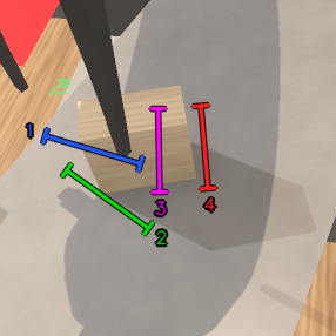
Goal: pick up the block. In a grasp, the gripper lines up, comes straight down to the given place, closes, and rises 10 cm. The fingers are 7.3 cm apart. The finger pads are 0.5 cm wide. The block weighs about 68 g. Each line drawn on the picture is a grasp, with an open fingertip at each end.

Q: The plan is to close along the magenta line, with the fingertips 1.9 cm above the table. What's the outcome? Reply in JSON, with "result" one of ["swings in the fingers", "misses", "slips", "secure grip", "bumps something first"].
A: {"result": "secure grip"}
